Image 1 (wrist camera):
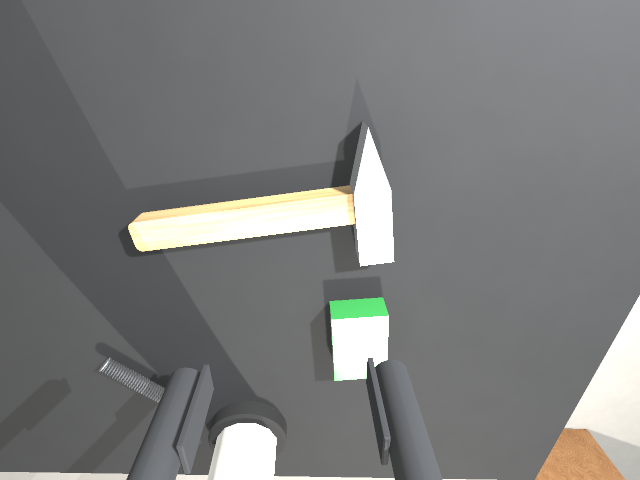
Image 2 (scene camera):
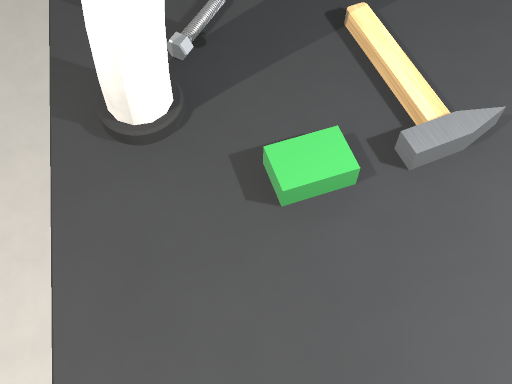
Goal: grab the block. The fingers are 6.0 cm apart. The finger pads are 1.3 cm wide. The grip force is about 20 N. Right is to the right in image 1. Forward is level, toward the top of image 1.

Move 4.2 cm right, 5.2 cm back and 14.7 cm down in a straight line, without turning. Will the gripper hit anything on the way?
No.
